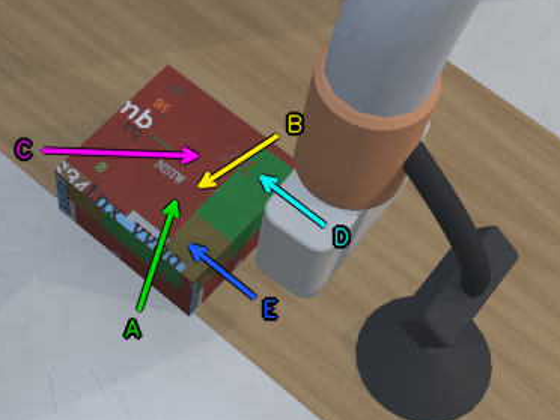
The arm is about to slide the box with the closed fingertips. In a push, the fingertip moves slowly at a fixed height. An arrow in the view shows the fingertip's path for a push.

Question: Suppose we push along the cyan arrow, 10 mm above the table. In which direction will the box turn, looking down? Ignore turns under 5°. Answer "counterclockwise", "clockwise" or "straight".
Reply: counterclockwise
